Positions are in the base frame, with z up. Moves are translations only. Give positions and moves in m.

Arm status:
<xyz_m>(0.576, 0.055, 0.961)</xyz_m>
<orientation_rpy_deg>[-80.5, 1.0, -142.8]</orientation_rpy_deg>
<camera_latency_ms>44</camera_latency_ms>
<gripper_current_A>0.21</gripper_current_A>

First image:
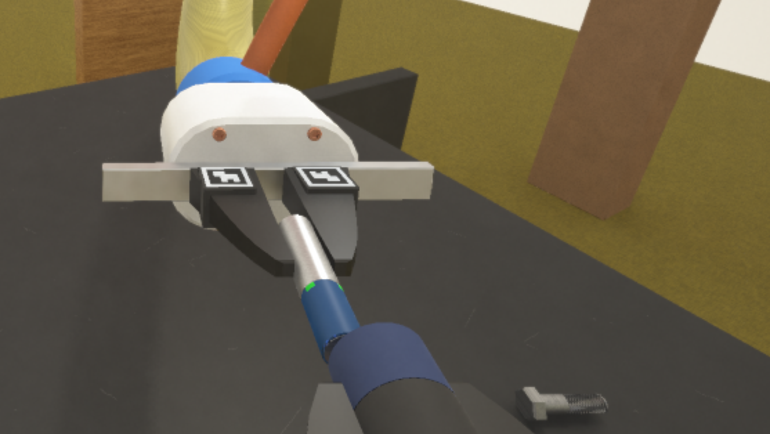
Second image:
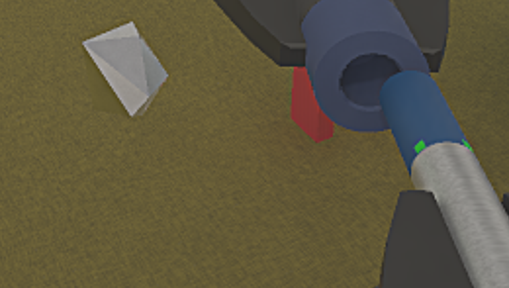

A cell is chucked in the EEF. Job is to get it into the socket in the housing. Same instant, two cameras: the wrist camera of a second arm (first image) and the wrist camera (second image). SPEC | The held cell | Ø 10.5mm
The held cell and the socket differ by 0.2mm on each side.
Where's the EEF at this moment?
(0.576, 0.055, 0.961)
